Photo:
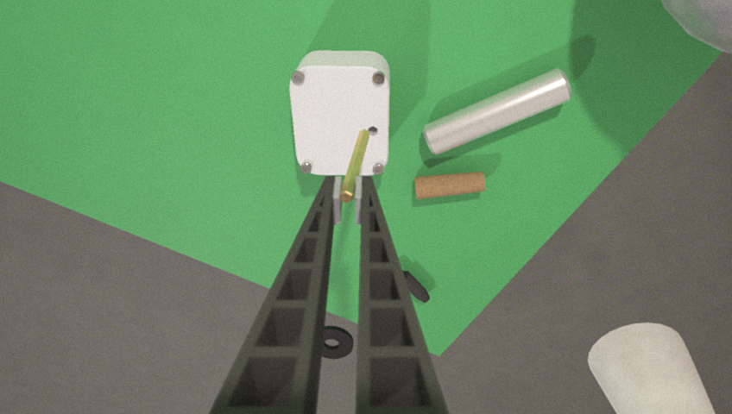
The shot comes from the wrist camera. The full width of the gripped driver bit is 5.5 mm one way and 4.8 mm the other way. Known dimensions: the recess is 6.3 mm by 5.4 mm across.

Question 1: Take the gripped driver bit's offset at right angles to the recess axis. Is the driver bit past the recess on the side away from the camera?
No

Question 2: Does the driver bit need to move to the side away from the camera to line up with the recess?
Yes

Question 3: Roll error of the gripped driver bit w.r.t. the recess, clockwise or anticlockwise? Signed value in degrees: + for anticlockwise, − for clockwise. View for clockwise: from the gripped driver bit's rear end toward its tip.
0

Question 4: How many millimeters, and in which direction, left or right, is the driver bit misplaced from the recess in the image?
4 mm, left

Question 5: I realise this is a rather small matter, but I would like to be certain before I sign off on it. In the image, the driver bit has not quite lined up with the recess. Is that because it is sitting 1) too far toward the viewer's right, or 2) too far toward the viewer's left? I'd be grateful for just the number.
2

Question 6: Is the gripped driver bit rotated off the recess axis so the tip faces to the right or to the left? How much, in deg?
4° right

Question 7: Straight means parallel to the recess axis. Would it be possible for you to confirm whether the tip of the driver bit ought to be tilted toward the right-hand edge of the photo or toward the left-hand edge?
It ought to be tilted toward the left-hand edge.

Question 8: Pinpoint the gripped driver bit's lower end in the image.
[364, 133]

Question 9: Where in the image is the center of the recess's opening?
[372, 131]

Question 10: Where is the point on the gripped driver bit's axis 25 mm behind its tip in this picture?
[357, 156]

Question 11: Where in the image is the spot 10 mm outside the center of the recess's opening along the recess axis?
[372, 138]

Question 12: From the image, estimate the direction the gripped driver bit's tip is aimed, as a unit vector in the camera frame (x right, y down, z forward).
[0.11, -0.53, 0.84]

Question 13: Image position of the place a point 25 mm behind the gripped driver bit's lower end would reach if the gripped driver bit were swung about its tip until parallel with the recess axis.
[361, 157]

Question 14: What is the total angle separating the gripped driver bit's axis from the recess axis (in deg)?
4
